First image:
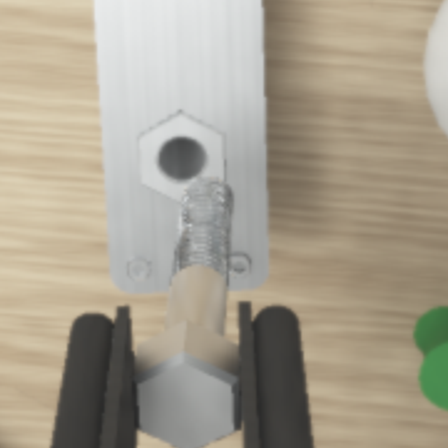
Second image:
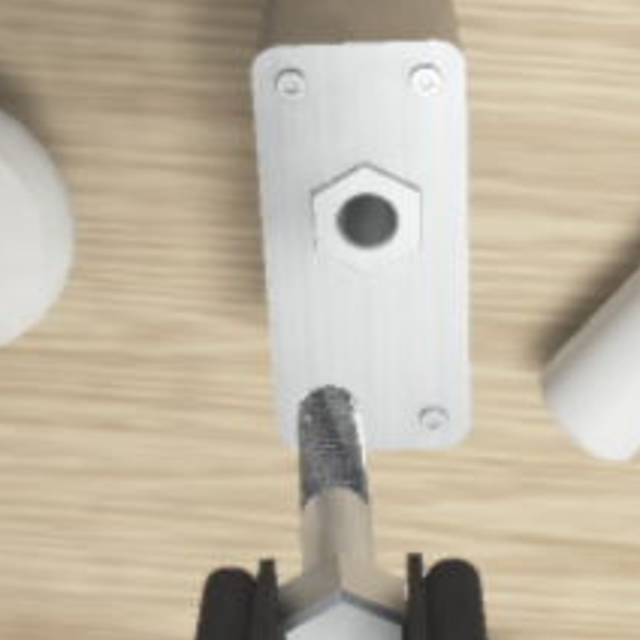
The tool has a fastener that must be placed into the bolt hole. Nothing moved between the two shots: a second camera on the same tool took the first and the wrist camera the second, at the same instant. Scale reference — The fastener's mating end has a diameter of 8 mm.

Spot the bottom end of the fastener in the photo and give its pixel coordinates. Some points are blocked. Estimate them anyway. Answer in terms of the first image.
[208, 198]

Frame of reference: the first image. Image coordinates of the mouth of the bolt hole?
[181, 159]

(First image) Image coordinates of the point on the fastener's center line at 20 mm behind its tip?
[200, 272]

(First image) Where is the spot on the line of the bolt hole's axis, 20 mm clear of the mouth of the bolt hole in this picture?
[179, 207]

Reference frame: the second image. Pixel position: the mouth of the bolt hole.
[367, 221]

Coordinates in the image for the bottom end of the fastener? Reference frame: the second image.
[328, 411]

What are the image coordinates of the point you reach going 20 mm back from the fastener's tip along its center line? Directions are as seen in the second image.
[334, 498]

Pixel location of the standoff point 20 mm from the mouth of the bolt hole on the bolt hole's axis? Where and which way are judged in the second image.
[368, 290]

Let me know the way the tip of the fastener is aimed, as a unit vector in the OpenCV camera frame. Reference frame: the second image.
[-0.05, -0.31, 0.95]

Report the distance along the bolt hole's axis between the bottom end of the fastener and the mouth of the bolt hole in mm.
35.4 mm

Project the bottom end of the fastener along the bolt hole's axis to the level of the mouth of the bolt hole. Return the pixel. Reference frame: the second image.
[333, 274]

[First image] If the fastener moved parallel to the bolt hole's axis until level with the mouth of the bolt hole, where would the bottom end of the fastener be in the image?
[209, 115]

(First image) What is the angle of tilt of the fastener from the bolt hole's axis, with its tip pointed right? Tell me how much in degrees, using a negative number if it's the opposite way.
3

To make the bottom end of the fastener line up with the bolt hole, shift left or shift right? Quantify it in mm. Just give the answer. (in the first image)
left, 4.6 mm

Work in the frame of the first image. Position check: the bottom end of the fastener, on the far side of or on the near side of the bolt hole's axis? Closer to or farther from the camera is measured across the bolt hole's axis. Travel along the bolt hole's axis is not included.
near side

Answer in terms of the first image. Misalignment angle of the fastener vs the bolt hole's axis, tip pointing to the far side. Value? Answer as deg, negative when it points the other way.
-5

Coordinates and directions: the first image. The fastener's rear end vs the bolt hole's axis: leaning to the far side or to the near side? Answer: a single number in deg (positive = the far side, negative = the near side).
5

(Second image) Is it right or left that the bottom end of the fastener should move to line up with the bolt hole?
right

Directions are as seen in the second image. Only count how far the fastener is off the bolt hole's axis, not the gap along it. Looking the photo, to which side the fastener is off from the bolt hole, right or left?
Left
